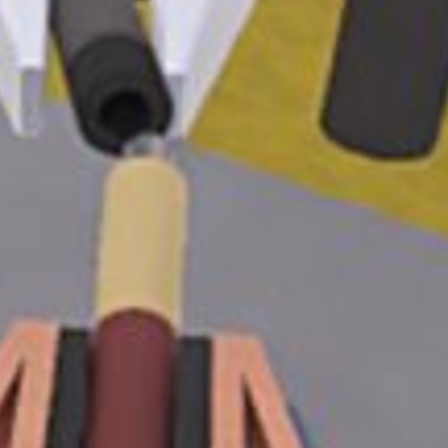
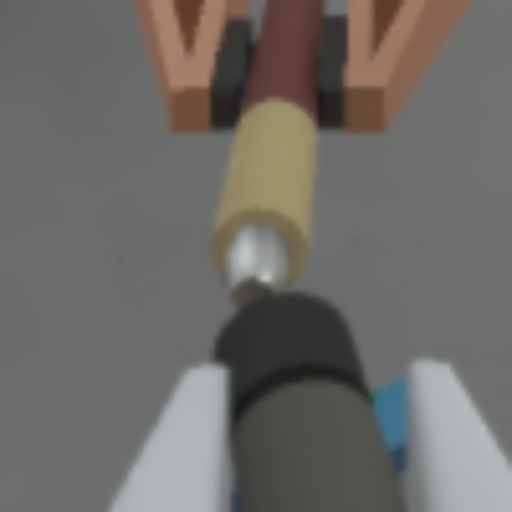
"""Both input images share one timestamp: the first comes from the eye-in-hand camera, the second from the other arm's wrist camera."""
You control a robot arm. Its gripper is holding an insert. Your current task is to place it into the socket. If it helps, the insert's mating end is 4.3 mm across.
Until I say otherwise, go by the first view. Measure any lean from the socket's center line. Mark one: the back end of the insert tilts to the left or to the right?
left
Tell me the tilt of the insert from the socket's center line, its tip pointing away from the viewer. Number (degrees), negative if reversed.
-1
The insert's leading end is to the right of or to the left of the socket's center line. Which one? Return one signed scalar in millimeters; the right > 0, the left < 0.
1.0
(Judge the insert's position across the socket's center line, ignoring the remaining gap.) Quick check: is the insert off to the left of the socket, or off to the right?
It's off to the right.
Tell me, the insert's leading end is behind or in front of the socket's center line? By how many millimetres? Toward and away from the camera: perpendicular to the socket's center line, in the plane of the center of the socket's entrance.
0.3 mm behind
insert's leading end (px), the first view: (149, 147)
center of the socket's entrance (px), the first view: (125, 114)
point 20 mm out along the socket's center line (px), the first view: (167, 238)
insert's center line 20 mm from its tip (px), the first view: (138, 300)
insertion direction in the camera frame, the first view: [-0.17, -0.60, 0.78]
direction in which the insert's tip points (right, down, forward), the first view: [0.05, -0.67, 0.74]
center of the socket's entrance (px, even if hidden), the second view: (283, 351)
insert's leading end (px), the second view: (253, 296)
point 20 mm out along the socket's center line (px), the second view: (241, 182)
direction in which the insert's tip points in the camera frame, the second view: [-0.04, 0.32, -0.95]
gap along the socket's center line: 5.9 mm
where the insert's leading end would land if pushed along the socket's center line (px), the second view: (266, 353)
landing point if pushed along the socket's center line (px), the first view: (137, 113)
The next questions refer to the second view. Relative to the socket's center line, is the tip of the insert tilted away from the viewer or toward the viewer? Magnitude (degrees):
7° toward
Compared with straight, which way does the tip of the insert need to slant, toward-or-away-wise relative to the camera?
Away from the camera
